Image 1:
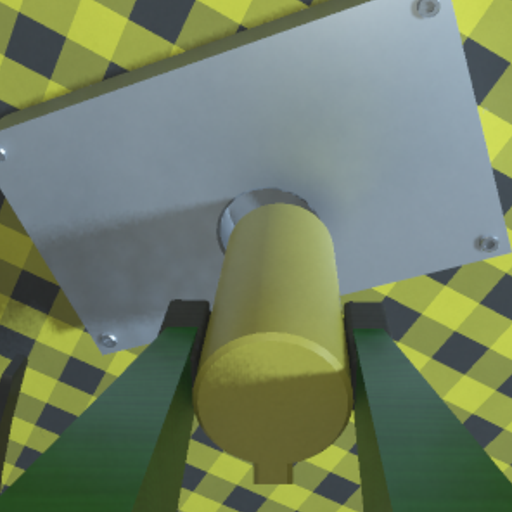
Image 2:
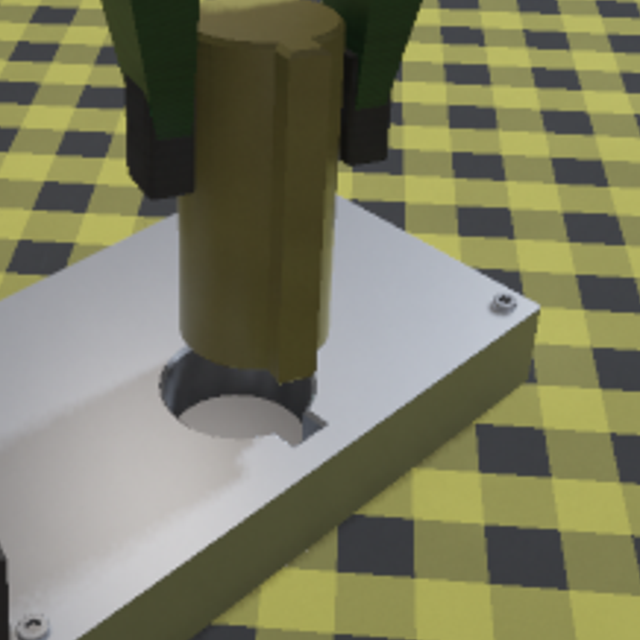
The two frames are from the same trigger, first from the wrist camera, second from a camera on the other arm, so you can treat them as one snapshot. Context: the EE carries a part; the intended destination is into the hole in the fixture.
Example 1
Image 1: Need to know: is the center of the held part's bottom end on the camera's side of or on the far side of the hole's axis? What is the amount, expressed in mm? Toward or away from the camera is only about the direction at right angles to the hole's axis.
2 mm to the camera's side
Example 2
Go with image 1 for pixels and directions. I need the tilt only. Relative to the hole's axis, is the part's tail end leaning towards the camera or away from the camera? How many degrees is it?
7 degrees towards
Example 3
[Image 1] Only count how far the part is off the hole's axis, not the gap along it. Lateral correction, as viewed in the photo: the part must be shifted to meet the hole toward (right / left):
Left
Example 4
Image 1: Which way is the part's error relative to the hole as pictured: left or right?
Right
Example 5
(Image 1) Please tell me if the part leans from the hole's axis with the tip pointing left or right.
Left
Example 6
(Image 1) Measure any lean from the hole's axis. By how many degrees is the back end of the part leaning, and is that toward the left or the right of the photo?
2°, toward the right.
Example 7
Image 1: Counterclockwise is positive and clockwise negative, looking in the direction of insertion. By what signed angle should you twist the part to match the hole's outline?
+20°
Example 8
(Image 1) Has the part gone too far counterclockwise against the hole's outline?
No
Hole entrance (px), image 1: (269, 235)
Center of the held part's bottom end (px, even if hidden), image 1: (280, 251)
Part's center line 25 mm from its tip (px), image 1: (278, 297)
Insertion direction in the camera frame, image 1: [0.07, -0.45, 0.89]
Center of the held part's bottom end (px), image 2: (254, 331)
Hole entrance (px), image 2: (238, 383)
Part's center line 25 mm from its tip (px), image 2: (256, 216)
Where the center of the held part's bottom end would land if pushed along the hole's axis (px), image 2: (253, 373)
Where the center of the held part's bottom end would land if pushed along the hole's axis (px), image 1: (283, 231)
